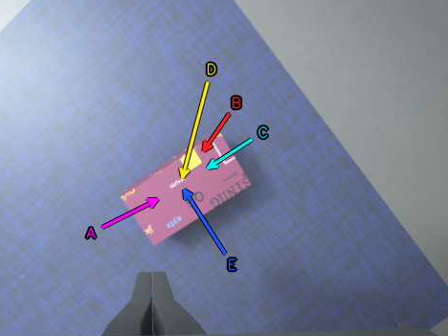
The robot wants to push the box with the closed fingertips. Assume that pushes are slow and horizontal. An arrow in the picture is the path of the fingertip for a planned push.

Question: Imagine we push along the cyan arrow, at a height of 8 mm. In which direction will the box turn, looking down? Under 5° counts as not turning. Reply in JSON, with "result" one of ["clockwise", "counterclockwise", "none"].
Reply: {"result": "none"}
